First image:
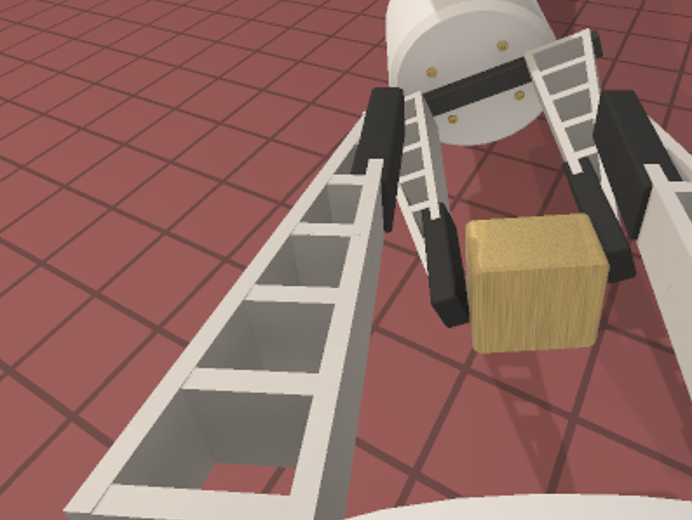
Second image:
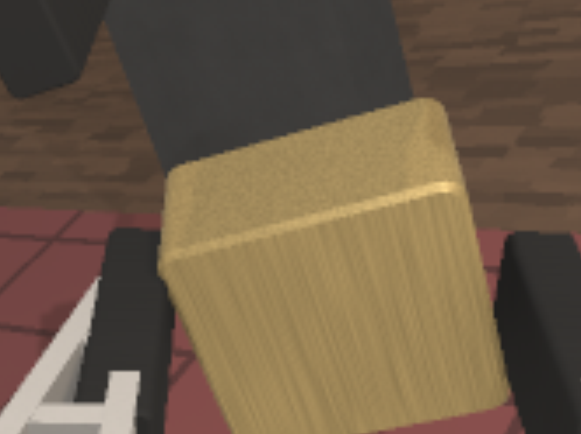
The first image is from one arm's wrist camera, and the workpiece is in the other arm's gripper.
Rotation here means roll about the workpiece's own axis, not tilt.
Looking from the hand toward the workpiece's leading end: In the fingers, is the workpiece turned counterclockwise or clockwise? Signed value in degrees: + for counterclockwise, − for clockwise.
18
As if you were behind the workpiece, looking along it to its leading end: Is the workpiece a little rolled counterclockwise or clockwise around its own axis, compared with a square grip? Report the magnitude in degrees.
18° counterclockwise
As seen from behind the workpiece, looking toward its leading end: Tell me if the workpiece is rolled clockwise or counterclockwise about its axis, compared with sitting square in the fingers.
Counterclockwise
